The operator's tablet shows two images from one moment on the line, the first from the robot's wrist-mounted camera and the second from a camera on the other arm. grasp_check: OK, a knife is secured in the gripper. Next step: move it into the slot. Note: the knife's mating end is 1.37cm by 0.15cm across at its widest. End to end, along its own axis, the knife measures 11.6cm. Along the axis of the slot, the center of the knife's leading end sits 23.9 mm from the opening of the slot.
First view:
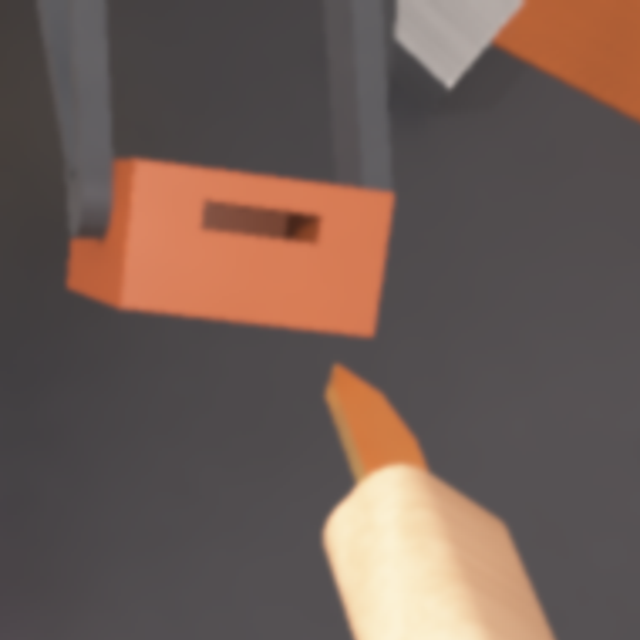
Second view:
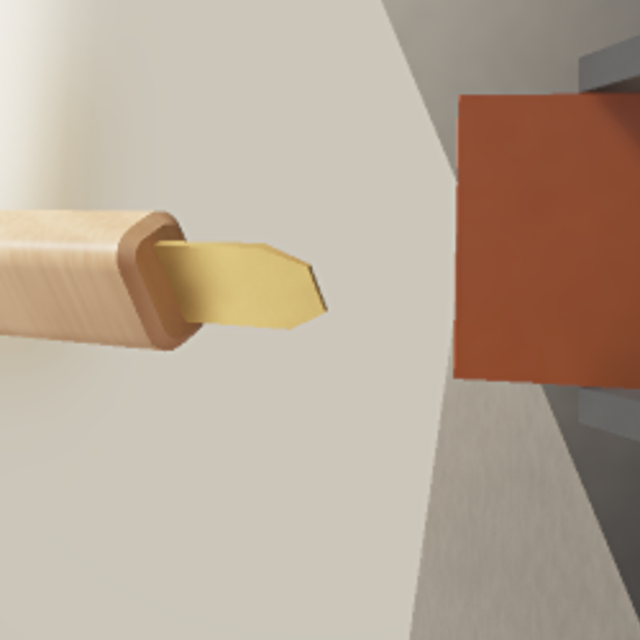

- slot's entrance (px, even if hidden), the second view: (464, 235)
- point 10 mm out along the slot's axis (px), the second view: (386, 233)
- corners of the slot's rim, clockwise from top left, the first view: (203, 200), (321, 215), (317, 244), (200, 229)
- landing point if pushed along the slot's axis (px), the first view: (308, 364)
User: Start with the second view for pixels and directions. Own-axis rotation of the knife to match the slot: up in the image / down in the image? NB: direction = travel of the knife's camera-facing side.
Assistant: up
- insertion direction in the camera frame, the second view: [0.96, 0.03, -0.29]
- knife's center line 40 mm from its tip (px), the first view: (433, 581)
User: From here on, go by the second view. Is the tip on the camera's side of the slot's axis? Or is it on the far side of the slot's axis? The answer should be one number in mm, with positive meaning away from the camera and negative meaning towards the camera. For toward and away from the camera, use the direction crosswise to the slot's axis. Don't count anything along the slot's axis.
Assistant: 17.3
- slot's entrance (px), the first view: (261, 222)
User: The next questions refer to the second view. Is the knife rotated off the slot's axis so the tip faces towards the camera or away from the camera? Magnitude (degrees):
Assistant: towards, 26°
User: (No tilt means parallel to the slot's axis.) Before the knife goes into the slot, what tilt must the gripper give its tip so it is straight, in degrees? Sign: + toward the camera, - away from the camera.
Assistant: -26°
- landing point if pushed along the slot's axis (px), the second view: (486, 295)
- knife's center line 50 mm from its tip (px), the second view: (93, 277)
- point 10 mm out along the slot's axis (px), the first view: (279, 224)
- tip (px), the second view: (317, 288)
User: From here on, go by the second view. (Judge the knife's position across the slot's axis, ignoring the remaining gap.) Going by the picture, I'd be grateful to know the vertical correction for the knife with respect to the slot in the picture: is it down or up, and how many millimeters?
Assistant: Up, 7.7 mm
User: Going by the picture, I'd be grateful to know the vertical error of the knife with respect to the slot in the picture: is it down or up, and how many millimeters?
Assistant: Down, 7.7 mm
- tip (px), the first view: (357, 381)
